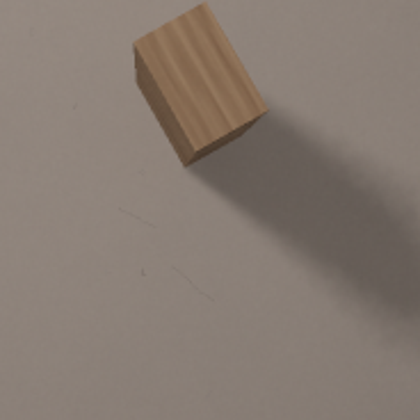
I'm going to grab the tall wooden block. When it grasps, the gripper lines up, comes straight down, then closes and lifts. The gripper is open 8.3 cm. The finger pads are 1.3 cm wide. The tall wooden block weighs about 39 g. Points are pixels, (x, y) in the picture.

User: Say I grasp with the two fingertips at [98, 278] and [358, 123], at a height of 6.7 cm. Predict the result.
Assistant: The fingers miss it, and close on air.
